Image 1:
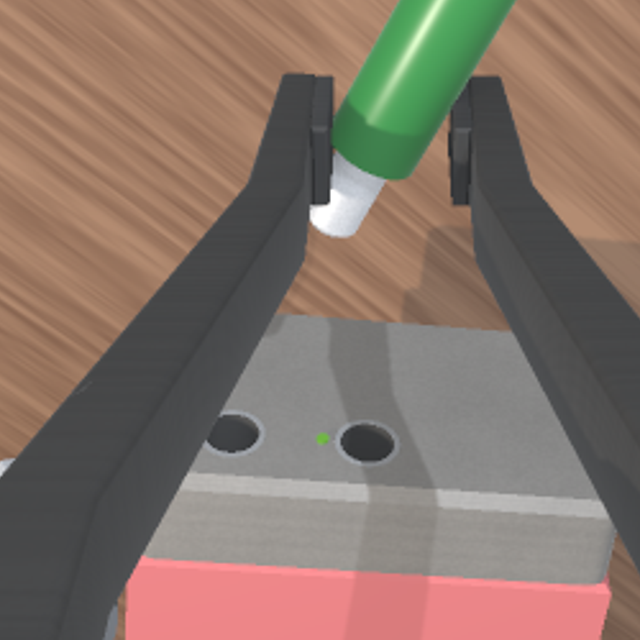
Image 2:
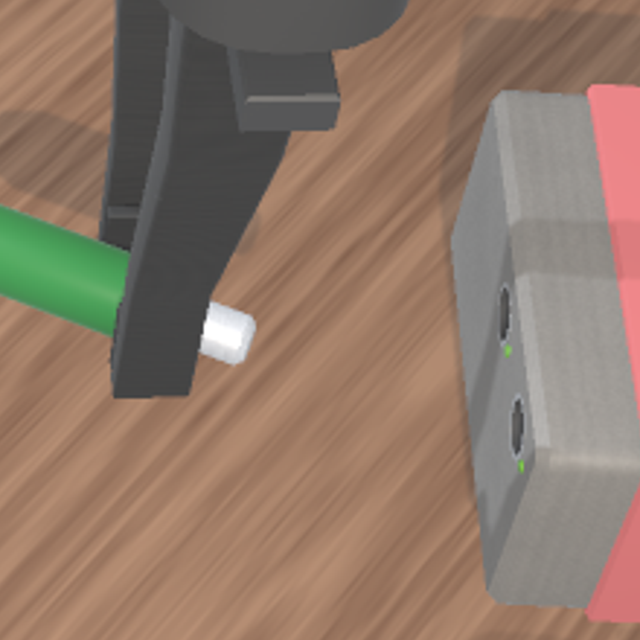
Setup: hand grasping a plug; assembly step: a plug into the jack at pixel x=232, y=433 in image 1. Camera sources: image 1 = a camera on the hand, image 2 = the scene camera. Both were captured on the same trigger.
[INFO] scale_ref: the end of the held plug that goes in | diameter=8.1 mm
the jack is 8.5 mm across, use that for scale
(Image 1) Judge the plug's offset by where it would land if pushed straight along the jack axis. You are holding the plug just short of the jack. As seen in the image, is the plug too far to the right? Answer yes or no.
Yes
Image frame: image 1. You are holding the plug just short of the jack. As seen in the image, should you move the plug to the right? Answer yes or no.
No
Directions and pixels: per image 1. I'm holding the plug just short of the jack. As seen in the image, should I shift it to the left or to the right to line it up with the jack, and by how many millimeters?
To the left, 11.2 mm
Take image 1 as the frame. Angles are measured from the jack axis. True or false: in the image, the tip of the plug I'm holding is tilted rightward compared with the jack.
False
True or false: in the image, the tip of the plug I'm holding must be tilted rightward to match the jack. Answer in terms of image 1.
True
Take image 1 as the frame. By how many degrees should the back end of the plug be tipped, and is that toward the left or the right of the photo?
20°, toward the left.
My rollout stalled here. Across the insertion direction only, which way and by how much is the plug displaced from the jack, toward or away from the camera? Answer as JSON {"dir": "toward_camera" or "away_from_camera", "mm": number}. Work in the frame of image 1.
{"dir": "toward_camera", "mm": 2.4}
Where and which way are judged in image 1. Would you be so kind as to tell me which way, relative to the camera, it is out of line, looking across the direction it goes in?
Toward the camera
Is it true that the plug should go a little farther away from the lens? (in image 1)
Yes
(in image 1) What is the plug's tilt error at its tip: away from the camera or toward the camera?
The tip is off by 2° away from the camera.
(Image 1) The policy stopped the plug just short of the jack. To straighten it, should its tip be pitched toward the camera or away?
Its tip should be pitched toward the camera.
